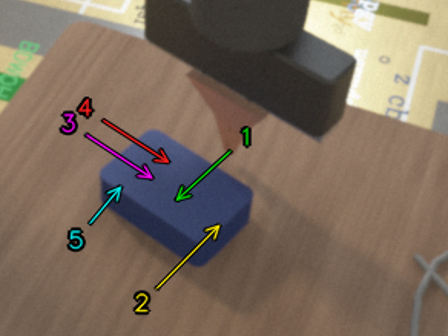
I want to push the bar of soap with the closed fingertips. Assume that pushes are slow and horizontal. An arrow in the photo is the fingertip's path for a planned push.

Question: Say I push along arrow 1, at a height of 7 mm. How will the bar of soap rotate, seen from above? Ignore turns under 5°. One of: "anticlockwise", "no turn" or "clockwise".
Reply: no turn
